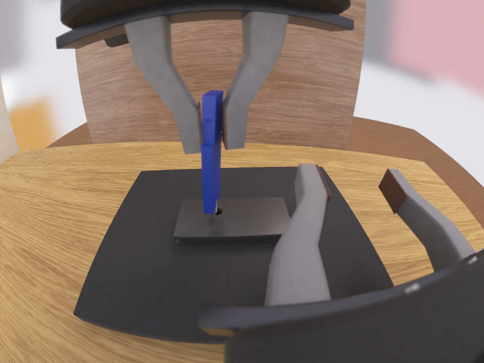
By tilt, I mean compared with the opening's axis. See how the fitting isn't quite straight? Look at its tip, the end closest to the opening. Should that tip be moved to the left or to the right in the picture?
Right
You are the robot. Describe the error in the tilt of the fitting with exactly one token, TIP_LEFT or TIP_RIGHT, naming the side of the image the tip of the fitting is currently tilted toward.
TIP_LEFT
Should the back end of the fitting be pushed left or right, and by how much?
Left, 4.0°
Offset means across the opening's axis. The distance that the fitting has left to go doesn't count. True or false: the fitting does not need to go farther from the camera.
False
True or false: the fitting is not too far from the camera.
True
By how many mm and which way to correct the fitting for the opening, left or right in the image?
3.4 mm right
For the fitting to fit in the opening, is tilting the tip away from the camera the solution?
No
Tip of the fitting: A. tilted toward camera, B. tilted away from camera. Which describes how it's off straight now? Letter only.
B
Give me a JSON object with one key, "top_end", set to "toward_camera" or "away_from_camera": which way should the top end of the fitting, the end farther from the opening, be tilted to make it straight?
{"top_end": "away_from_camera"}
